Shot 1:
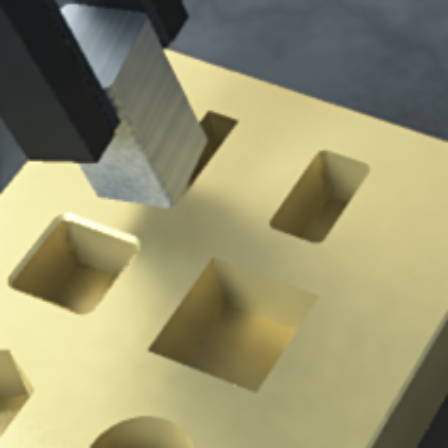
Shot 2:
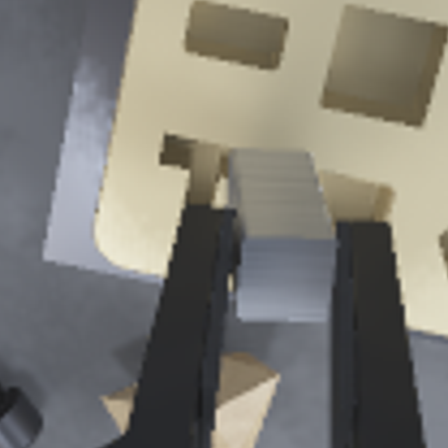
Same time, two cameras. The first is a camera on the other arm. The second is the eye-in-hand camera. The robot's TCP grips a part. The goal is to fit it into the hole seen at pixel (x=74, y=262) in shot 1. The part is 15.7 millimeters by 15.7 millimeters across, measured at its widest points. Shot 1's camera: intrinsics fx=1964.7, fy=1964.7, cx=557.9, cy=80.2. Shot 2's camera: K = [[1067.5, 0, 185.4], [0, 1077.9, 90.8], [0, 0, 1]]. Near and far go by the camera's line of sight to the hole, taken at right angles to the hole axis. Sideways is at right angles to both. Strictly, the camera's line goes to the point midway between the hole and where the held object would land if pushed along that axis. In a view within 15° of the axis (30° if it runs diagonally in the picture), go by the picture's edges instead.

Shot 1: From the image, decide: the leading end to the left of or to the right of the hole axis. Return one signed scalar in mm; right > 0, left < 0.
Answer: 17

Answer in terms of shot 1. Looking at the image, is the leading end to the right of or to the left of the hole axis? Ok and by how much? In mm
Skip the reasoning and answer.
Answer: Right, 17 mm

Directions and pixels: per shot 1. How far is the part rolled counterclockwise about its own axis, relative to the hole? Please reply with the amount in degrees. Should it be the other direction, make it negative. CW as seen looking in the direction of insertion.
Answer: 8

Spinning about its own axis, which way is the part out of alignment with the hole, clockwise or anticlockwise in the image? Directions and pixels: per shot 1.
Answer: It's out anticlockwise.

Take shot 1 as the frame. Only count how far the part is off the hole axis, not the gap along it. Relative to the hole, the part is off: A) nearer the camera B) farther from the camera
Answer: B
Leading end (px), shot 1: (151, 166)
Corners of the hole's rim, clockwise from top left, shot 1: (61, 214), (139, 242), (87, 313), (7, 283)
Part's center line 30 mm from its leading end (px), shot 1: (91, 54)
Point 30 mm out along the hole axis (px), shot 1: (32, 149)
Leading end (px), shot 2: (267, 186)
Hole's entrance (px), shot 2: (344, 217)
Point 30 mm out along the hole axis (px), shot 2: (361, 285)
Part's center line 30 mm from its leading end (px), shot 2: (285, 271)
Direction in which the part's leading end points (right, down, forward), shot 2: [-0.03, -0.38, 0.92]
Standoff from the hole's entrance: 9 mm
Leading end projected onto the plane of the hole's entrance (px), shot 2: (266, 169)
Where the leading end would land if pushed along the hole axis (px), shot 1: (161, 200)
